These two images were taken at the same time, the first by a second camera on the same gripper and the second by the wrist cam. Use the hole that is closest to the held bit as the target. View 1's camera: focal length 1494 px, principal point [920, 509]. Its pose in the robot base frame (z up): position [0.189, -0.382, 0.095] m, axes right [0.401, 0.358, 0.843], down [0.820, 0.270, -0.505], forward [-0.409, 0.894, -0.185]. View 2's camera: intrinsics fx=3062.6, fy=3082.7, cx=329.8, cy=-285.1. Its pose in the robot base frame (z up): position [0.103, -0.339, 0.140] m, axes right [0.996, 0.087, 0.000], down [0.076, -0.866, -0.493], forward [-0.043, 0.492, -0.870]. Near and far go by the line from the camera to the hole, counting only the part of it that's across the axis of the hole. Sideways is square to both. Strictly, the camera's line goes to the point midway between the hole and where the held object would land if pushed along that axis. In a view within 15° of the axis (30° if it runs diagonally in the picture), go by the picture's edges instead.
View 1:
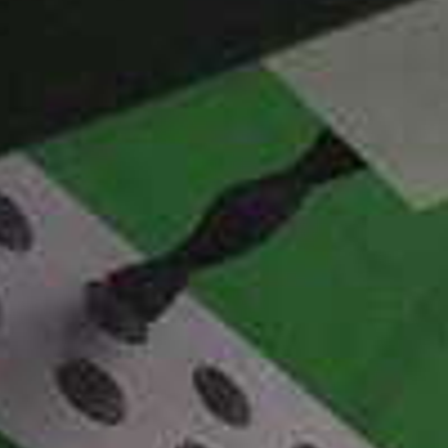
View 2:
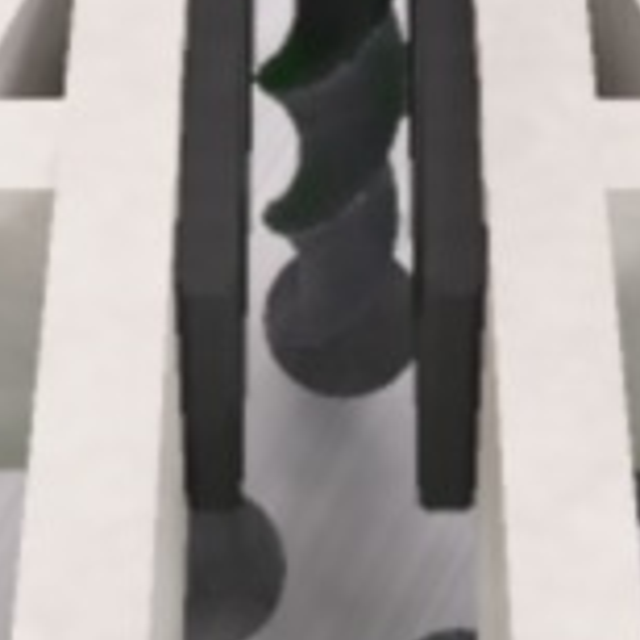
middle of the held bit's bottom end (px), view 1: [128, 299]
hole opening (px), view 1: [116, 312]
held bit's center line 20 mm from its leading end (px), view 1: [317, 164]
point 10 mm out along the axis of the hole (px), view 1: [209, 245]
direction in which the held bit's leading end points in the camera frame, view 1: [-0.84, 0.50, 0.18]
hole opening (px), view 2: [344, 318]
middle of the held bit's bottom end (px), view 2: [330, 303]
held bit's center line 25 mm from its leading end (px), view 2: [330, 37]
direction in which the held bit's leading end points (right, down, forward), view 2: [0.00, 0.49, 0.87]
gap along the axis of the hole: 0.0013 m
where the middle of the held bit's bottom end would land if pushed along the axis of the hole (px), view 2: [330, 313]
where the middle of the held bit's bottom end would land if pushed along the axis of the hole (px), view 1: [116, 307]
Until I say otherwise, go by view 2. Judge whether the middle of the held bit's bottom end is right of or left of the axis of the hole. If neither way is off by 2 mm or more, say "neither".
neither
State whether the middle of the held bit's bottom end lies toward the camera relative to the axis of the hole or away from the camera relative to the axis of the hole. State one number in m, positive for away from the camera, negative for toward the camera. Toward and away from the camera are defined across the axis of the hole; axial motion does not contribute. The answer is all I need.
0.0002
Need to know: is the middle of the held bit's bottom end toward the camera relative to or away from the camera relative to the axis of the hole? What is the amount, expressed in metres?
away, 0.0002 m
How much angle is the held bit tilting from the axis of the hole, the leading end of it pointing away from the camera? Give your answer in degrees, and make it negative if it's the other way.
0.0
